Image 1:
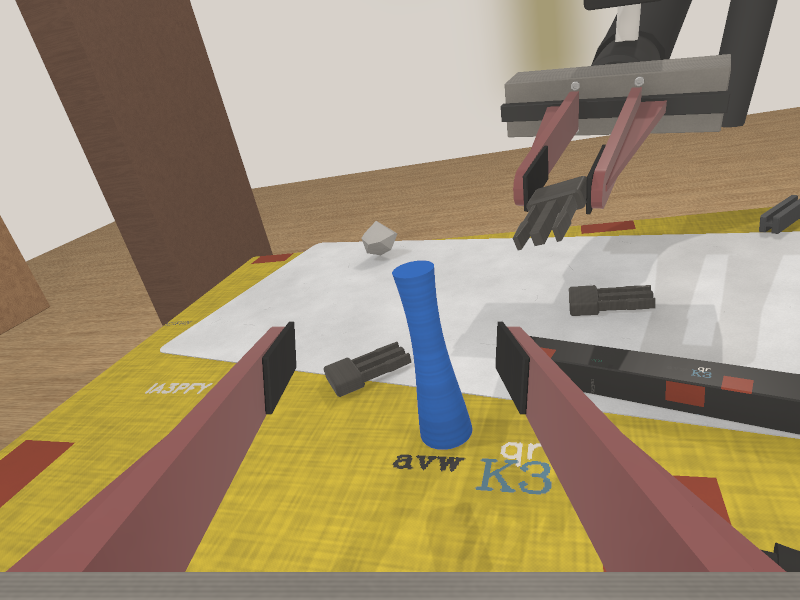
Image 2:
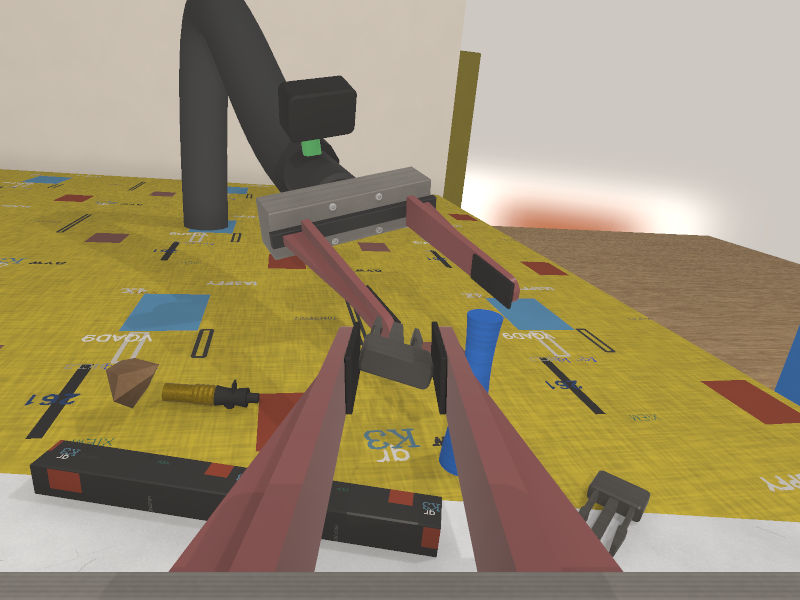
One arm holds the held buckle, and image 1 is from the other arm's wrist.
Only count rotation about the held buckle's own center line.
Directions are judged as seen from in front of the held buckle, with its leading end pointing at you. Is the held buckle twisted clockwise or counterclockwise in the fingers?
Counterclockwise

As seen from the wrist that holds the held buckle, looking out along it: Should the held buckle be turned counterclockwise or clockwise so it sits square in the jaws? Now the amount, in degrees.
Counterclockwise, 18°

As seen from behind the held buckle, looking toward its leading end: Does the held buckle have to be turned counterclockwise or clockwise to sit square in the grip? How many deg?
Counterclockwise, 18°

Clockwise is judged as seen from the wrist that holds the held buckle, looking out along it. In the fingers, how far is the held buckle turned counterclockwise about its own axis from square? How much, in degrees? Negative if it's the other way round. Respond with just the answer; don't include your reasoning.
-18
